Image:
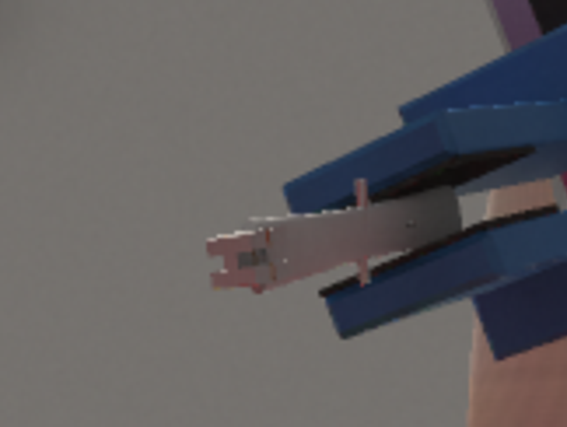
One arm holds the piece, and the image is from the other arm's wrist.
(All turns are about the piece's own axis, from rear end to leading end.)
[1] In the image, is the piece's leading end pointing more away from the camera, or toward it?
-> toward

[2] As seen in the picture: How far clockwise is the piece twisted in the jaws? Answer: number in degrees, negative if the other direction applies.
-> 15
